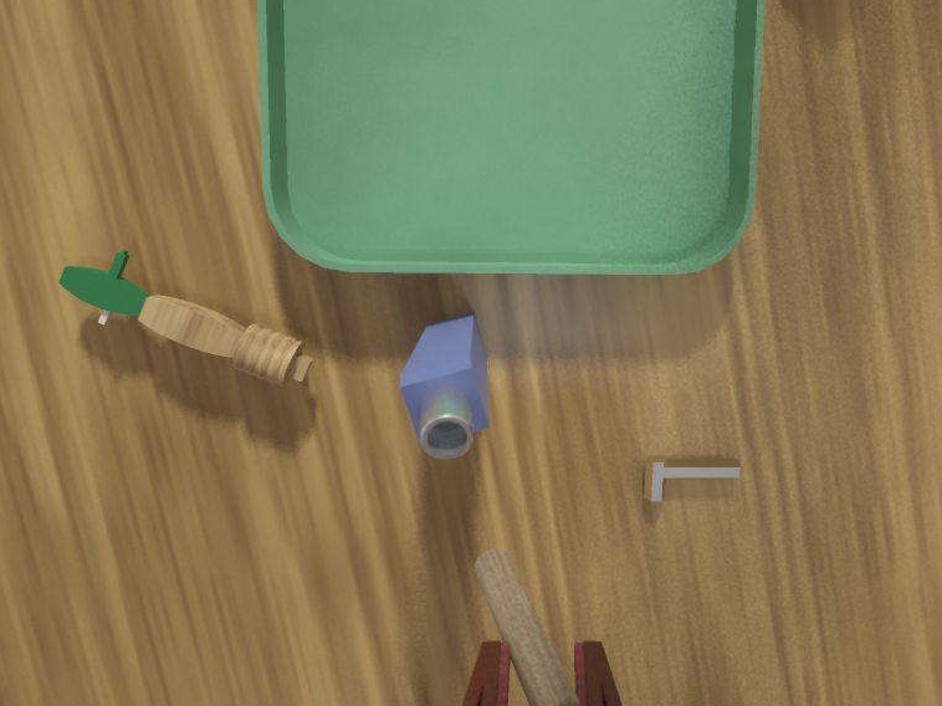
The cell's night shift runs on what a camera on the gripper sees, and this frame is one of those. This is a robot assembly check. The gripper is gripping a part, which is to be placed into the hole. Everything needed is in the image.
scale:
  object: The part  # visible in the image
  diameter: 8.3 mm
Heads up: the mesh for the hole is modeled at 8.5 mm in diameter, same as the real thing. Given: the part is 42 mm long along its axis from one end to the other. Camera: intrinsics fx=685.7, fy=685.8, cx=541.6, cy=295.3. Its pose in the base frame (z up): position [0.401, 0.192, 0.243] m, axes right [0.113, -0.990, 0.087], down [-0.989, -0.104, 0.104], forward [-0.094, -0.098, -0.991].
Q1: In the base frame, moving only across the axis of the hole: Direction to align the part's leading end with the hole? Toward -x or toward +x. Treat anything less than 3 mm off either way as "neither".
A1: +x
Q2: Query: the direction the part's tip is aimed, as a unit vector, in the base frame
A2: [0.17, 0.30, -0.94]
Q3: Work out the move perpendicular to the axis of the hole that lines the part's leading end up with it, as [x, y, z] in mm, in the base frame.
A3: [29.5, 12.3, 9.7]
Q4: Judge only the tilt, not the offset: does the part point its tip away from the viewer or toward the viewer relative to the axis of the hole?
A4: away
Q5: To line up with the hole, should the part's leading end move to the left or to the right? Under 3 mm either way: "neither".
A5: left
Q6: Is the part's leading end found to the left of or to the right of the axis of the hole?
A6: right
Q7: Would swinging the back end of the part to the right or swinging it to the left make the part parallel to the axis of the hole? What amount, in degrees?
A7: left, 12°
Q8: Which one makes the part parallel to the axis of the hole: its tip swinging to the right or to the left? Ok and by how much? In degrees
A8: right, 12°
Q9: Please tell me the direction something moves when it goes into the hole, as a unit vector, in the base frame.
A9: [0.27, 0.10, -0.96]
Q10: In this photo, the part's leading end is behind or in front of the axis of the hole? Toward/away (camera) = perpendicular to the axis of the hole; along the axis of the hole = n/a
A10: behind
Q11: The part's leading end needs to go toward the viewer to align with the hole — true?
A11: yes
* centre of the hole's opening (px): (447, 438)
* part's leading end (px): (490, 563)
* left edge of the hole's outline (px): (427, 440)
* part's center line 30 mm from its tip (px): (536, 664)
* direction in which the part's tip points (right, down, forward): [-0.36, -0.30, 0.88]
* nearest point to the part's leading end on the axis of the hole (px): (447, 448)
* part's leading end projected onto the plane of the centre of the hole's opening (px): (489, 551)
